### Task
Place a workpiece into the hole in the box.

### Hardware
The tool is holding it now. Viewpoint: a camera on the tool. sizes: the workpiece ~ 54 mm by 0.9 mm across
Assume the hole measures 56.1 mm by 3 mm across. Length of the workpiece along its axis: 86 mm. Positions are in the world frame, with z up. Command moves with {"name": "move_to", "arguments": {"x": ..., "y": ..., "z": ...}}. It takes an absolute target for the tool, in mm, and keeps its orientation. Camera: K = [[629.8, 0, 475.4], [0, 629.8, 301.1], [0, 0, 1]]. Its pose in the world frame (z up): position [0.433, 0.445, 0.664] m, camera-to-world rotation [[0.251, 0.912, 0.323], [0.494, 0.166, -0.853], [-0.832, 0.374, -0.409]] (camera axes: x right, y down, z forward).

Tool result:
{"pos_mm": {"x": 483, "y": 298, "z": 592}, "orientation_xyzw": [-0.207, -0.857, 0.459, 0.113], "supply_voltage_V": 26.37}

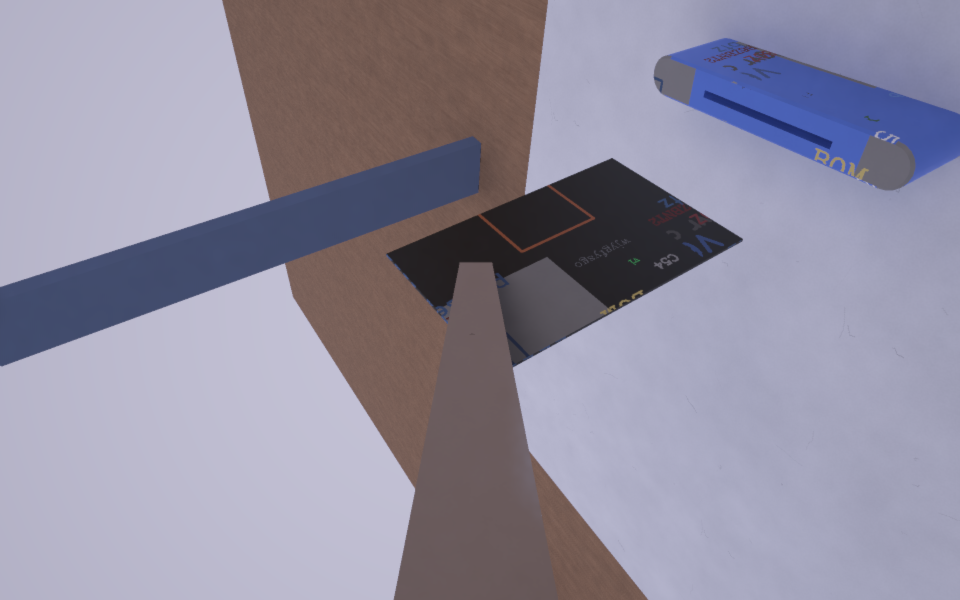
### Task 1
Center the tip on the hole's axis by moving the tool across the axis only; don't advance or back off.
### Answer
{"name": "move_to", "arguments": {"x": 475, "y": 280, "z": 592}}
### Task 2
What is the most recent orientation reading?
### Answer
[-0.207, -0.857, 0.459, 0.113]
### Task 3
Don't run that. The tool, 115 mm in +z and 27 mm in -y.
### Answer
{"name": "move_to", "arguments": {"x": 483, "y": 271, "z": 707}}
